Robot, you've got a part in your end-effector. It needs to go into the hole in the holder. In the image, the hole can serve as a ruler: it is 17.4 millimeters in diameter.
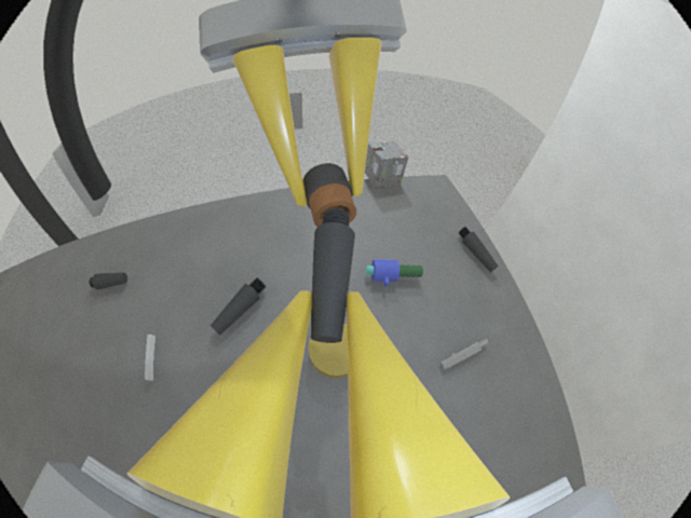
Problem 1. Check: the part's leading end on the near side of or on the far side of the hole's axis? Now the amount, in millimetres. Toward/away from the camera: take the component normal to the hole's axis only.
near side, 3.6 mm

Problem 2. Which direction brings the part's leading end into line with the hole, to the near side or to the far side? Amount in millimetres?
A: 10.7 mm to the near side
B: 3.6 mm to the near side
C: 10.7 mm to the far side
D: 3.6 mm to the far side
D

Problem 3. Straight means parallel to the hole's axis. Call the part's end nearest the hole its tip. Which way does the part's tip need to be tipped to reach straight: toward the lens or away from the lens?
Toward the lens, by 4.8°.

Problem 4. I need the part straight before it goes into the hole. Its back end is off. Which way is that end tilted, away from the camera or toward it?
Toward the camera.

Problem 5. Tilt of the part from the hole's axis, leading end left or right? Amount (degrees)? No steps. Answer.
right, 17.1°
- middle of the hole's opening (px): (335, 216)
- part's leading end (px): (336, 216)
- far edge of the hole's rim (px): (337, 224)
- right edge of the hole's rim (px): (349, 212)
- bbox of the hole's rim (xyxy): [321, 206, 349, 225]
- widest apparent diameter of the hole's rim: 29 px
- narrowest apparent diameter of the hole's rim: 17 px
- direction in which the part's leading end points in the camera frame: [0.04, -0.86, 0.51]
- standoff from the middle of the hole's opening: 3.1 mm
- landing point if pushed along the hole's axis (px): (335, 212)
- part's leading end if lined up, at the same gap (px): (336, 220)
